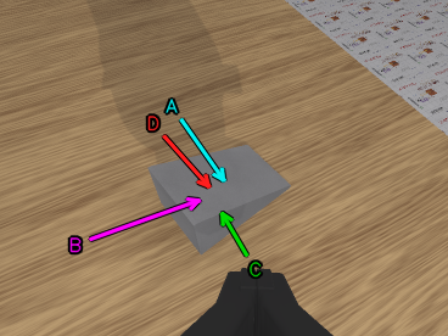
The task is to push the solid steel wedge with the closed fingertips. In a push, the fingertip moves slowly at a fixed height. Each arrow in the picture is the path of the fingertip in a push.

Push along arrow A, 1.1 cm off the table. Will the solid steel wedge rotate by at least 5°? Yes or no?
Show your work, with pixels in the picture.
The push goes from [181, 120] to [223, 179].
In the picture, it goes mostly down.
The center of mass is at [212, 193].
The push's line passes right of the center of mass.
Pushing down, right of the center of mass, turns it clockwise.
Answer: Yes
